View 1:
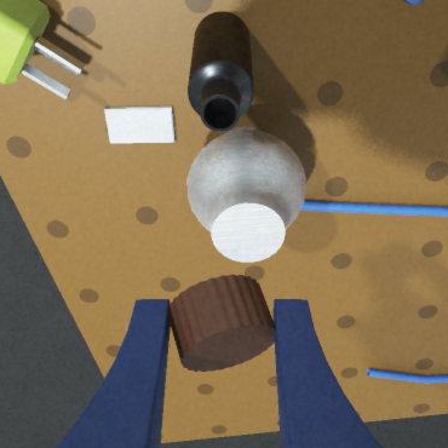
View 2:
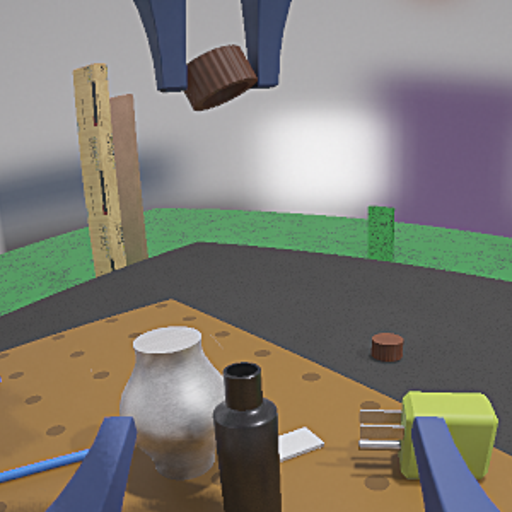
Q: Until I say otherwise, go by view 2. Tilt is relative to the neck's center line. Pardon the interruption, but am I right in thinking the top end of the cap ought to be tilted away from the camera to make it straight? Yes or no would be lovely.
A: No
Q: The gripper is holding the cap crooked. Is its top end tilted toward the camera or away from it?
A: away
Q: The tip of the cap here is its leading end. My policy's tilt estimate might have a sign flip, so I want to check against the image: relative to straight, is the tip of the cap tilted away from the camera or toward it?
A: The tip is tilted toward the camera.
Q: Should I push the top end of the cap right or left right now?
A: Right
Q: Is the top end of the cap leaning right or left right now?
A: Left
